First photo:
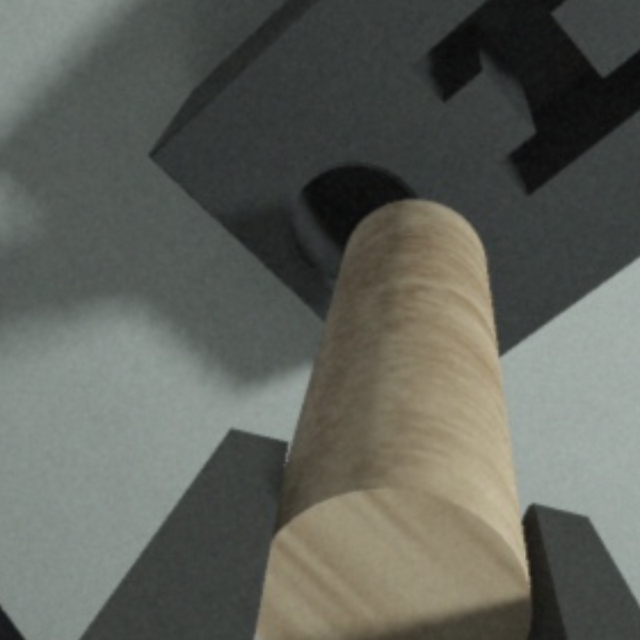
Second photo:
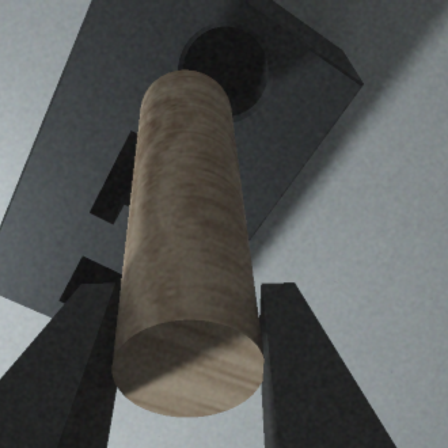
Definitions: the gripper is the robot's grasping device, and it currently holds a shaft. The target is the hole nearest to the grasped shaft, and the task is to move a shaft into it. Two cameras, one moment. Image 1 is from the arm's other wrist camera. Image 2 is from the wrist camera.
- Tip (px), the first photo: (414, 268)
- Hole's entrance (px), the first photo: (354, 229)
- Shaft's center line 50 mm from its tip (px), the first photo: (407, 371)
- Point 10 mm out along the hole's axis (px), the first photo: (351, 248)
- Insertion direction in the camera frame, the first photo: [0.03, -0.47, 0.88]
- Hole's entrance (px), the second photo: (225, 75)
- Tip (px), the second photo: (186, 116)
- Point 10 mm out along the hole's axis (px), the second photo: (225, 83)
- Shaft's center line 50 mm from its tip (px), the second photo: (187, 202)
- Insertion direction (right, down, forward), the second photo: [0.01, -0.63, 0.78]
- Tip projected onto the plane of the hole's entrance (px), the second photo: (189, 93)
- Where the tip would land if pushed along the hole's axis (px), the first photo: (415, 221)

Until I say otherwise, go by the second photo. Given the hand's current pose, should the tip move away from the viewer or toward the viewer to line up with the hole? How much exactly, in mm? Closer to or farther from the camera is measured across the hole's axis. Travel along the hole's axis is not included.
Toward, 7.7 mm

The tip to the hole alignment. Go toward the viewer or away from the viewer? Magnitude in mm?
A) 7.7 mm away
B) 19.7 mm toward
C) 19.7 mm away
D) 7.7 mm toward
D

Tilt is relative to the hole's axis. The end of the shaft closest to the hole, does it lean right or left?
It leans left.

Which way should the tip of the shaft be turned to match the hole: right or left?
Right

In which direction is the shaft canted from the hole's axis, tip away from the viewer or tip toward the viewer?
Toward

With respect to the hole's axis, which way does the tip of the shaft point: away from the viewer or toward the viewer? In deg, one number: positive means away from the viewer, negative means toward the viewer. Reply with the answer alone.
-7

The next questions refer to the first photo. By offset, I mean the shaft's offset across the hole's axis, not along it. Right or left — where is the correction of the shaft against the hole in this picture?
Left

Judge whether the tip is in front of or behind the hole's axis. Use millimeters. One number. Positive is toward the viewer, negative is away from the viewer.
3.4
